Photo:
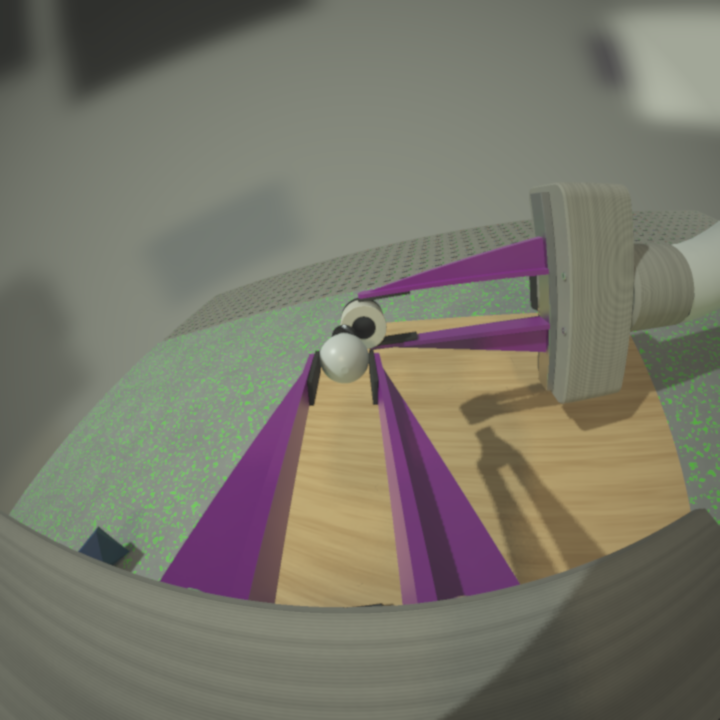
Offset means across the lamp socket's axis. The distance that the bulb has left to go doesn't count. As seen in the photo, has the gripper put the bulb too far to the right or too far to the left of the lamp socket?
It has put it too far to the left.
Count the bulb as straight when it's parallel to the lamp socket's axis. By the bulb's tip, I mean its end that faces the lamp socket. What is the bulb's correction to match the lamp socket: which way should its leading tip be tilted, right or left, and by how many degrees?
Right, 2 degrees
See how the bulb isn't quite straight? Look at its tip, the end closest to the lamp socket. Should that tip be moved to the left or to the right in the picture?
Right
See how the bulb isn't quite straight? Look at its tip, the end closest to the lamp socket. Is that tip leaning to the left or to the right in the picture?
Left
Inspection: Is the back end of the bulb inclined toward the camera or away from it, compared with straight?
The back end is inclined 3° away from the camera.
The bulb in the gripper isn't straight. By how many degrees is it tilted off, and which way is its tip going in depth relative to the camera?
3°, tip toward the camera
